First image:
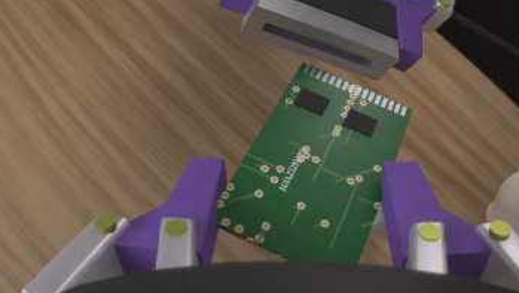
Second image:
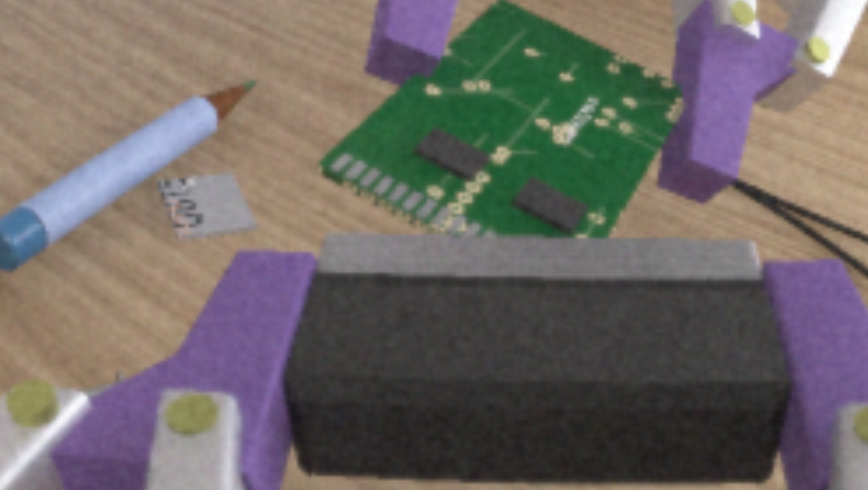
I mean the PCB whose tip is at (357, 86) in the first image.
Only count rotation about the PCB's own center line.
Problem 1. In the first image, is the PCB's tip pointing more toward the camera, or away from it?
away
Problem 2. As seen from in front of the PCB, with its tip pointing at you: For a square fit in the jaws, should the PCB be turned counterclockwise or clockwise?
clockwise
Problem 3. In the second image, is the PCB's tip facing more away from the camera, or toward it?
toward
